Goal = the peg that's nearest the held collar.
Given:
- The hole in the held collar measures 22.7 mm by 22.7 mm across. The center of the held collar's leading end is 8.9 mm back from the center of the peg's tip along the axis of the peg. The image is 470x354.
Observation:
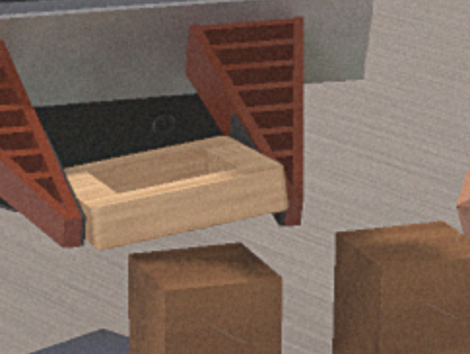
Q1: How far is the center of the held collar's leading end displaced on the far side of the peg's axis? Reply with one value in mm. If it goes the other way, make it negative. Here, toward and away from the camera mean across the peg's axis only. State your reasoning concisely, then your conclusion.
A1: Lower end at (167, 211), peg at (204, 265)
Gap along the axis ≈ 8.9 mm
Pushed straight on, it lands at (167, 257)
Its miss has a component of 8.4 px away from the camera
Scale that way ≈ 1.71 px/mm
Offset = 8.4 / 1.71 = 4.9 mm
=> 4.9

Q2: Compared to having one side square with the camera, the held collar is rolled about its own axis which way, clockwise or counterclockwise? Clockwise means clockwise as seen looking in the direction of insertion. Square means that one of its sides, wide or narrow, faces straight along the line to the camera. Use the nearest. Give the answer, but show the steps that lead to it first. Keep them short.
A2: Across its lower end, its midline runs from (73, 231) to (260, 191)
Square to the camera, that would run from (70, 226) to (264, 196)
So it's rolled about 14° counterclockwise
=> counterclockwise

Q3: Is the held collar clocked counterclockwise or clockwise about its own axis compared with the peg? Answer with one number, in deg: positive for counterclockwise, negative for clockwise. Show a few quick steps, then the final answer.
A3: Across its lower end, its midline runs from (73, 231) to (260, 191)
Matched to the peg, that would run from (74, 232) to (259, 190)
So it's rolled about 2° clockwise
=> -2

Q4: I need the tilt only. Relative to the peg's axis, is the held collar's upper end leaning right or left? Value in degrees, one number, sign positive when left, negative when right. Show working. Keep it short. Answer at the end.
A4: Lower end at (167, 211)
10 mm back along its center line: (159, 158)
If it were straight, that would be at (167, 158)
The difference has a component of 7.9 px left
At about 5.48 px/mm, that's 7.9 / 5.48 = 1.4 mm
Its upper end leans asin(1.4 / 10) = 8° that way, so its lower end points right
=> 8

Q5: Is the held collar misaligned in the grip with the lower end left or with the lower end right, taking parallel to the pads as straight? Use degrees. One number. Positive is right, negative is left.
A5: 7

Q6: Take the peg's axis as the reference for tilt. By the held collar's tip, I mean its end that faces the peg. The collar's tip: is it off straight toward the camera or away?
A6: Toward, by 3°.

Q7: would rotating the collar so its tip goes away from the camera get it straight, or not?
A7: yes

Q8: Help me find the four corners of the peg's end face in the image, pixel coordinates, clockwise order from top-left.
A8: (128, 253), (240, 242), (282, 277), (165, 290)
